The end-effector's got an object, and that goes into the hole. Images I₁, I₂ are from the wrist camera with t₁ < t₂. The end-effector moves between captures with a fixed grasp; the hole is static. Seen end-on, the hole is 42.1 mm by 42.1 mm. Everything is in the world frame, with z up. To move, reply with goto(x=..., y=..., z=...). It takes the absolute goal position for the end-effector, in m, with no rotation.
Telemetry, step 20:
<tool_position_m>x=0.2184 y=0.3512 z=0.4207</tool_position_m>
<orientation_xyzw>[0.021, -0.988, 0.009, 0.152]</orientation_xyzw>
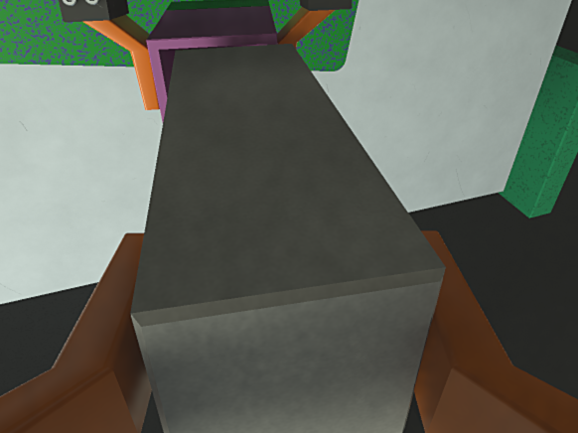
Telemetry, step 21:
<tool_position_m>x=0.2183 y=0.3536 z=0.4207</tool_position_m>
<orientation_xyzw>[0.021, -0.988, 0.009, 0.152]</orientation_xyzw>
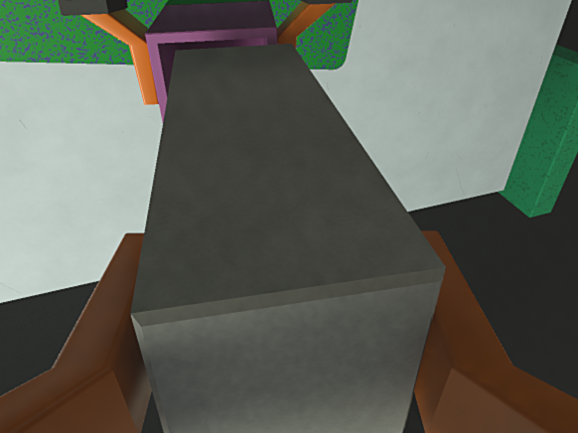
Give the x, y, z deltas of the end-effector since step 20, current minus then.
x=-0.0001 y=0.0024 z=0.0000
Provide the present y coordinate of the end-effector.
0.3536
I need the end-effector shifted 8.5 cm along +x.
goto(x=0.3033, y=0.3536, z=0.4207)
